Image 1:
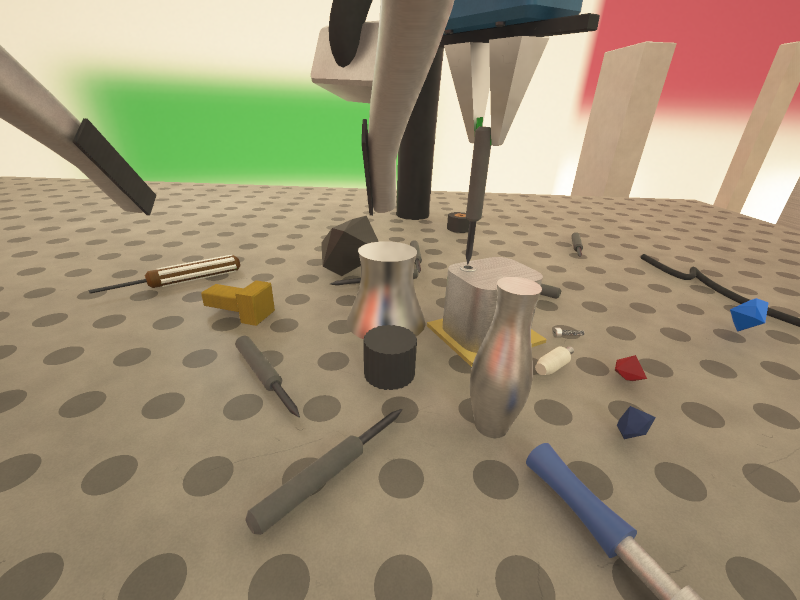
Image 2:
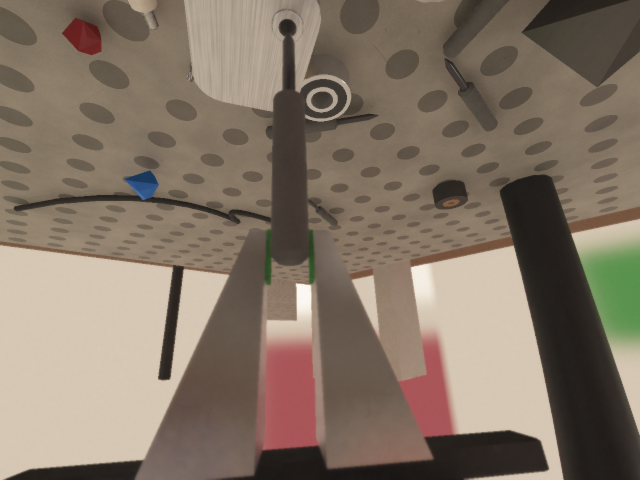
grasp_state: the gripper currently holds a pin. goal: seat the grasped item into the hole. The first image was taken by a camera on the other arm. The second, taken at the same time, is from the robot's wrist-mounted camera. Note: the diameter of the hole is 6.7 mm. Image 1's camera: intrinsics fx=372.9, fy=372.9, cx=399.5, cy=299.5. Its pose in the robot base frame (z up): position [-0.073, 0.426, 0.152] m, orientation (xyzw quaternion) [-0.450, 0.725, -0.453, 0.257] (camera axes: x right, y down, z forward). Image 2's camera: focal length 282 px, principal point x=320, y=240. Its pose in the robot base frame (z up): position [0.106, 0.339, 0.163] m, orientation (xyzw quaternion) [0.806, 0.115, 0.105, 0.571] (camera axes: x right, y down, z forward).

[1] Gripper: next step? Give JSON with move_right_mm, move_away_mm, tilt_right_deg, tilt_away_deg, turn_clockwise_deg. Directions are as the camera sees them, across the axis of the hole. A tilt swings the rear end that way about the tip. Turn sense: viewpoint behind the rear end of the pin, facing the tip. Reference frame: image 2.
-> {"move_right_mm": -0.3, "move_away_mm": 0.6, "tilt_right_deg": 0, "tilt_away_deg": 0, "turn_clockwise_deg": 0}
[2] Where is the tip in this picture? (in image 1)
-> x=467, y=264
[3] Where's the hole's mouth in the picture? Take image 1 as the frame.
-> x=468, y=267
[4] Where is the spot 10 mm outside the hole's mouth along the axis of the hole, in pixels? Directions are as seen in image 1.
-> x=469, y=254
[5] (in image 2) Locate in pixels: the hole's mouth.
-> x=287, y=28
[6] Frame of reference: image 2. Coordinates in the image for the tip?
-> x=288, y=30
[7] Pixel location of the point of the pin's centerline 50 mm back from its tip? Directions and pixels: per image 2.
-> x=289, y=143
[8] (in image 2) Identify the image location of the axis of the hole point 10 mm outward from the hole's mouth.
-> x=287, y=47
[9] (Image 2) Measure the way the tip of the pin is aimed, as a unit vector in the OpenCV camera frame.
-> [-0.04, -0.94, 0.33]
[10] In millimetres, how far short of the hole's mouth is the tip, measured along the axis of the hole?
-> 2.0 mm
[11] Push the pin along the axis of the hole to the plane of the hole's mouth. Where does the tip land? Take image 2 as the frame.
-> x=288, y=26
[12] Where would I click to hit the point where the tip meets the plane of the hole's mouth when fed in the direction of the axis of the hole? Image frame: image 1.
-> x=467, y=267
